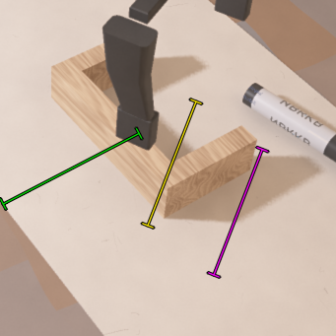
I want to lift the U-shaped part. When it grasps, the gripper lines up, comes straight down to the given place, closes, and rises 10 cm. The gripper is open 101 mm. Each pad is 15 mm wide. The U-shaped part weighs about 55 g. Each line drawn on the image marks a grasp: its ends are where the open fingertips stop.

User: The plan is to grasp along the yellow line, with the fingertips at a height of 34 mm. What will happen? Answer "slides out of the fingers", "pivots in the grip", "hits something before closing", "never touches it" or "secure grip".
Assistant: never touches it
